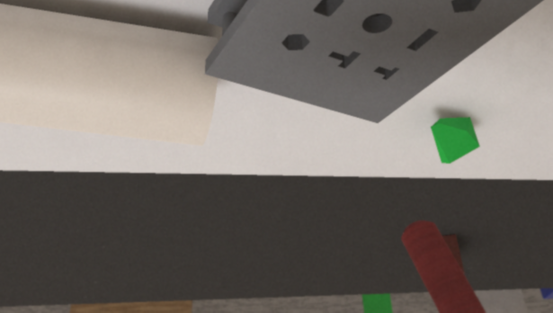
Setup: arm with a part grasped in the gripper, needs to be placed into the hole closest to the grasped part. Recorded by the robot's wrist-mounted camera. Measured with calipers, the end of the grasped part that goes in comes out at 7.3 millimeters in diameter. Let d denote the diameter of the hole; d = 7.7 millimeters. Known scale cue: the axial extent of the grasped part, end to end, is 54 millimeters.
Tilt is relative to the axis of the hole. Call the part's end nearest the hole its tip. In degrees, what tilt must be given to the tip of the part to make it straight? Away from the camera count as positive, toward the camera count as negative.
-5.3°

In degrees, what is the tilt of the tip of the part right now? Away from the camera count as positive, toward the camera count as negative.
+5.3°
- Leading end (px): (415, 227)
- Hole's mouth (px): (377, 23)
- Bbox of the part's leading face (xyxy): [404, 220, 427, 234]
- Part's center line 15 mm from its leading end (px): (454, 297)
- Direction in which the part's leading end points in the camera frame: [-0.25, -0.69, 0.68]
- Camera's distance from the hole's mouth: 14.5 cm
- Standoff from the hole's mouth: 54.1 mm
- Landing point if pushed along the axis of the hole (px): (378, 24)
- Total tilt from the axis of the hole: 17.9°
